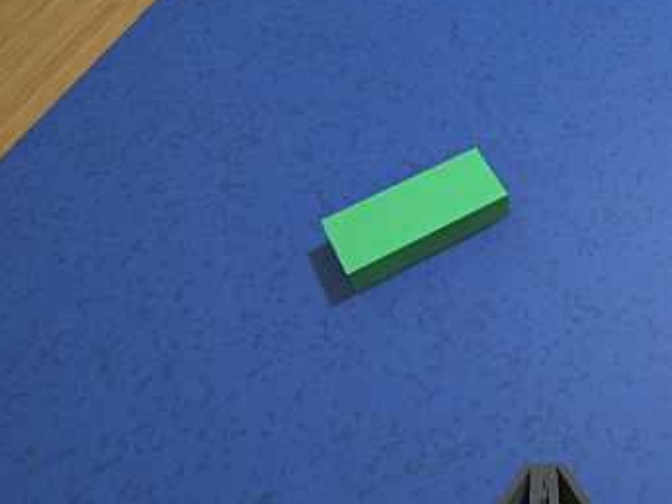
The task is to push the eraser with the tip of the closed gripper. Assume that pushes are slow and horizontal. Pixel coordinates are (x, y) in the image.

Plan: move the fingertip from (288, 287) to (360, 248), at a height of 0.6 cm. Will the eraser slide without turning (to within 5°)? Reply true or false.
true
